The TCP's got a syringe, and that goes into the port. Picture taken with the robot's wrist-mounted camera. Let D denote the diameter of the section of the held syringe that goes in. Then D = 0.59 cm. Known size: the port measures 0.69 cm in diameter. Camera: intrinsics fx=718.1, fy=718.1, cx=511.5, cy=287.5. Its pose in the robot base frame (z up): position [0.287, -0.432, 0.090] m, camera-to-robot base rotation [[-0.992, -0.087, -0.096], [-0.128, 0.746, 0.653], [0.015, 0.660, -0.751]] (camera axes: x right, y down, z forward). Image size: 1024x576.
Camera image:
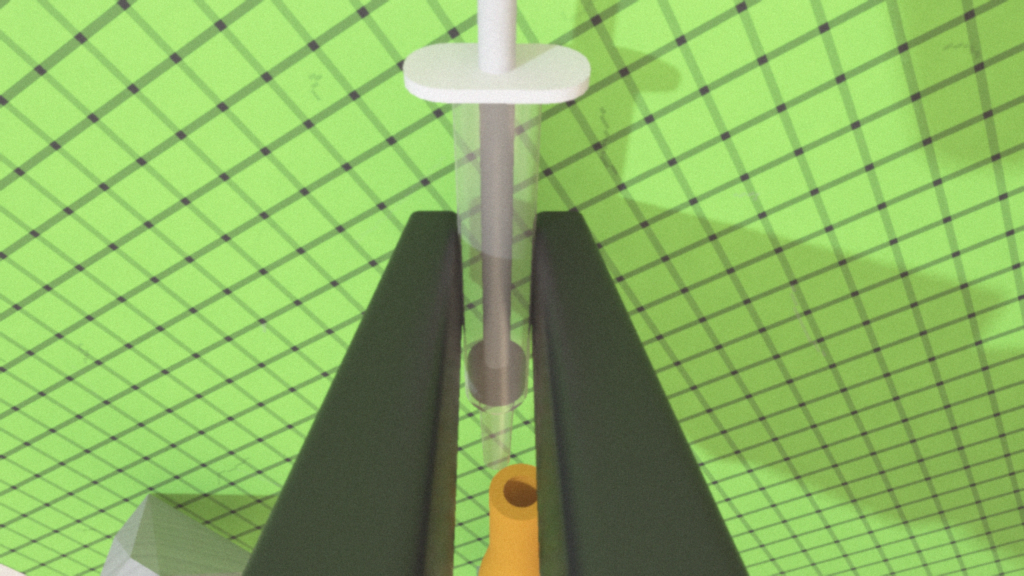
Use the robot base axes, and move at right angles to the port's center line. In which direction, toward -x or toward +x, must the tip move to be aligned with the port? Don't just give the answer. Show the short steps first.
Move to the right ≈ 4.7 mm, along [-0.99, -0.11, 0.03]
Move further from the camera ≈ -1.6 mm, along [-0.03, 0.00, -1.00]
x: 4.7 × -0.99 + -1.6 × -0.03 = -4.6 mm
So: -x

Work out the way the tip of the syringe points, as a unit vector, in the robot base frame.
[-0.11, 0.99, -0.03]

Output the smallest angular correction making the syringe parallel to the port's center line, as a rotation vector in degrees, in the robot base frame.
[2, 0, 0]

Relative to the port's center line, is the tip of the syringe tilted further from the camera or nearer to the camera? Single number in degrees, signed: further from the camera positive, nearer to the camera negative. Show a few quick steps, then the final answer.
If it were straight, the syringe would be seen about 35° from end-on
It's seen about 34° from end-on
Its back end leans 35 - 34 = 1° nearer to the camera, so its tip points further from the camera
So: 1

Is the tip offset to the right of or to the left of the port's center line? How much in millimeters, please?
left, 4.7 mm

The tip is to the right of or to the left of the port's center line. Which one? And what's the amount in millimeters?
left, 4.7 mm

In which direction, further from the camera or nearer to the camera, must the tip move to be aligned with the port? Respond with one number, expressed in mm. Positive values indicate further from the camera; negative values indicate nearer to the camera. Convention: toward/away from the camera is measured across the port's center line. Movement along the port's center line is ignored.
-1.6

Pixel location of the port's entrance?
(521, 491)

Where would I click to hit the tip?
(496, 458)

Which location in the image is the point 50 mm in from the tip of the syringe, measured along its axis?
(496, 245)

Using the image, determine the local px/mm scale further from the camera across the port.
4.7

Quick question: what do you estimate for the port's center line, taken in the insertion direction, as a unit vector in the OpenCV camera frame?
[-0.01, 0.75, 0.66]

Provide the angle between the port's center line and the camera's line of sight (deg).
33°

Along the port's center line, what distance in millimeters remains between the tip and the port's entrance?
7.8 mm

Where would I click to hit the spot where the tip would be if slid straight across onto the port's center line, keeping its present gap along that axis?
(522, 466)

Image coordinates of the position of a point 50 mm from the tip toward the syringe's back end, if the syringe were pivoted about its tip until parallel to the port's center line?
(496, 238)

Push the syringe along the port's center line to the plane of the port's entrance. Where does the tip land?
(496, 483)
